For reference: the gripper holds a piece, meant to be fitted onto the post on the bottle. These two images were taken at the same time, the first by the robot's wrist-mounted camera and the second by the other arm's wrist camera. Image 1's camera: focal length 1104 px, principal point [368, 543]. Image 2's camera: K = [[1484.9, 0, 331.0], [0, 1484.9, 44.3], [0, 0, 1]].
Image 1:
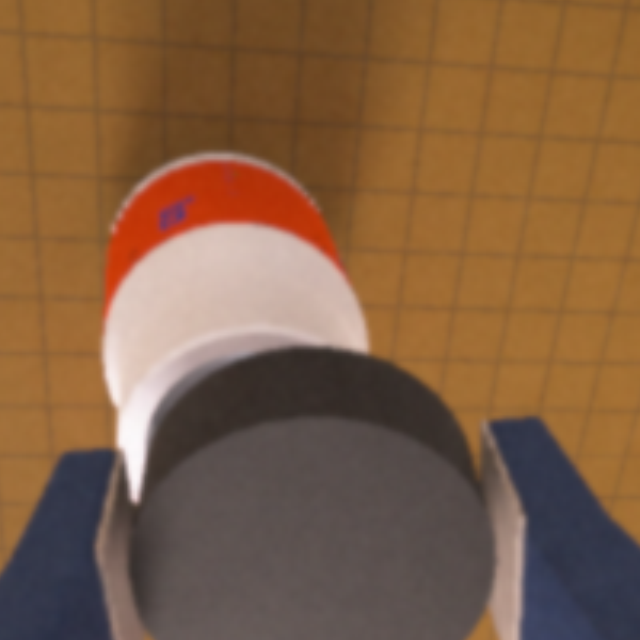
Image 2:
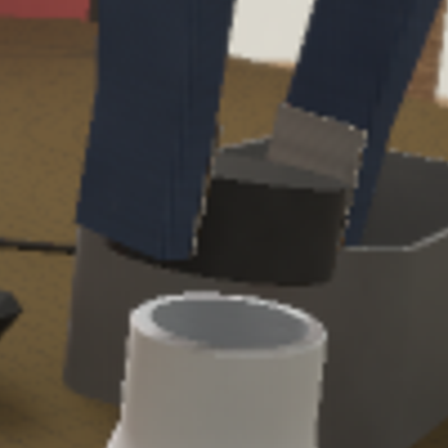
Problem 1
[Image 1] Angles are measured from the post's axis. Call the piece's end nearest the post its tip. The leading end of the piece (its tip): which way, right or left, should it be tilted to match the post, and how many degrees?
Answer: Left, 6°
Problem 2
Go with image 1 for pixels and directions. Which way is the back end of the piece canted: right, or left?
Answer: It's canted left.
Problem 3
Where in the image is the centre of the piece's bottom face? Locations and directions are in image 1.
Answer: [310, 495]
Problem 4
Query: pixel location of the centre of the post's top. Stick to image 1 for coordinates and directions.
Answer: [255, 451]
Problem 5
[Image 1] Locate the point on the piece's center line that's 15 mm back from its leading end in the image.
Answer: [313, 566]
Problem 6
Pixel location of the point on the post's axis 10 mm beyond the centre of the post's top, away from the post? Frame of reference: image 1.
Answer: [262, 490]
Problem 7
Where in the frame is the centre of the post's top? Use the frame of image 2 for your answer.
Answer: [229, 321]
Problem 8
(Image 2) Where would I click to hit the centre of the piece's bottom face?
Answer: [218, 258]
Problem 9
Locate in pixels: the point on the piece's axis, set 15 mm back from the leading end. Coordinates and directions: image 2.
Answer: [232, 178]
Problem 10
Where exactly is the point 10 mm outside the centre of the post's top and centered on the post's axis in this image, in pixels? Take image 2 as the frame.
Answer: [235, 269]
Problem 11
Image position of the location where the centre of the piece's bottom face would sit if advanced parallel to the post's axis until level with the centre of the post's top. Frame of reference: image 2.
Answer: [211, 327]
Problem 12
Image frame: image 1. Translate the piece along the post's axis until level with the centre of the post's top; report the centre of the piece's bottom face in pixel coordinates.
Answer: [297, 443]
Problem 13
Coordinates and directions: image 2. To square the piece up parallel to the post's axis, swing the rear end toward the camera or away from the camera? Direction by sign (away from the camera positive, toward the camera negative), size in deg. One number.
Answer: -5
